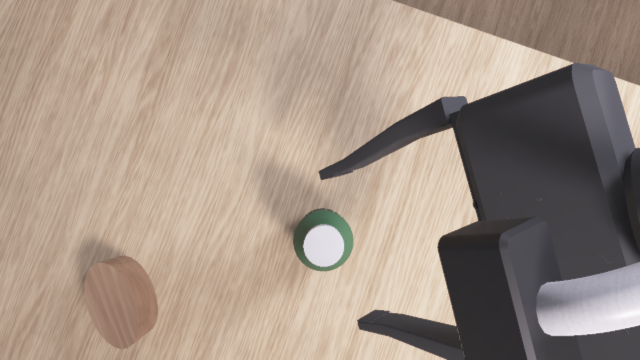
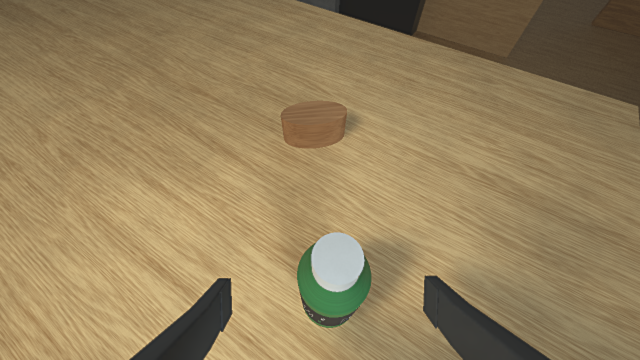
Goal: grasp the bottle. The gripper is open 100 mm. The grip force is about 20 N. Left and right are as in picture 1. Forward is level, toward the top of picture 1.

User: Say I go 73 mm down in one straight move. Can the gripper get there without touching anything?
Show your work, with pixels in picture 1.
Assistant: Path of the gripper's tip: [348, 245] to [342, 235]
Height above the table: 98 mm to 25 mm
Nothing is in the way.
Answer: Yes.
